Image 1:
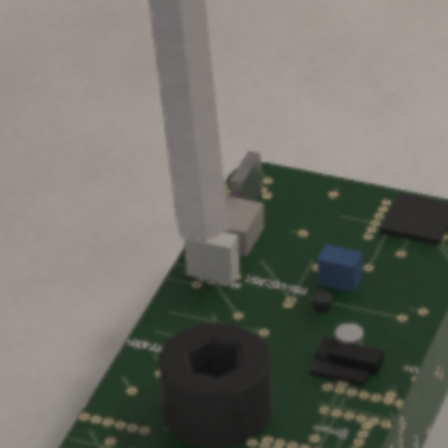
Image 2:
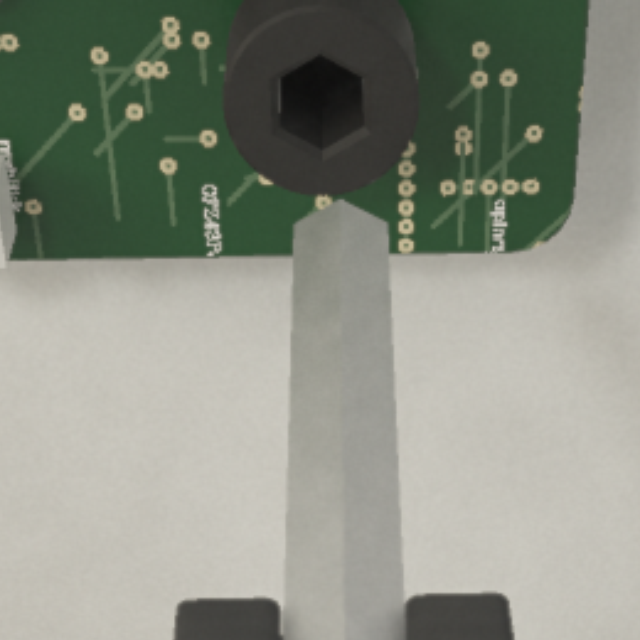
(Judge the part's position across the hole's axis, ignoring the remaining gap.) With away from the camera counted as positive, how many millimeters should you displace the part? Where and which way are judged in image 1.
1.4 mm

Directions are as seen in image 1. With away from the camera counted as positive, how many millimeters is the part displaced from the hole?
-1.4 mm

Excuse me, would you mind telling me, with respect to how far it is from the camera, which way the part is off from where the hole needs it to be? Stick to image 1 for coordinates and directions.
Too near the camera

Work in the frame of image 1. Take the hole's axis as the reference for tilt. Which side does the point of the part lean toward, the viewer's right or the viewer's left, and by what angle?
The viewer's right, 3°

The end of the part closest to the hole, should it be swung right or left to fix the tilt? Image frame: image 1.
It should be swung left.
